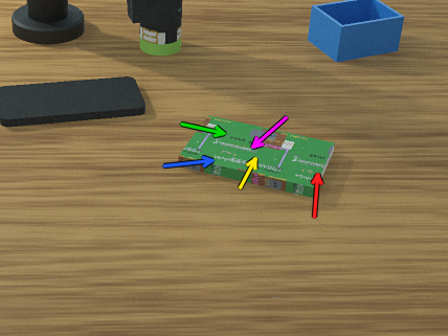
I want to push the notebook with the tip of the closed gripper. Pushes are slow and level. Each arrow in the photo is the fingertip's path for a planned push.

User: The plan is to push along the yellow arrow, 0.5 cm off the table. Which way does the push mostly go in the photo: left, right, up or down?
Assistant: up

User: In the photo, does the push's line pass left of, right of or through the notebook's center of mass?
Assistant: Through it

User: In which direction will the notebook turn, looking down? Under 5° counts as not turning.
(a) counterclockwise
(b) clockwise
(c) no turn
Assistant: c
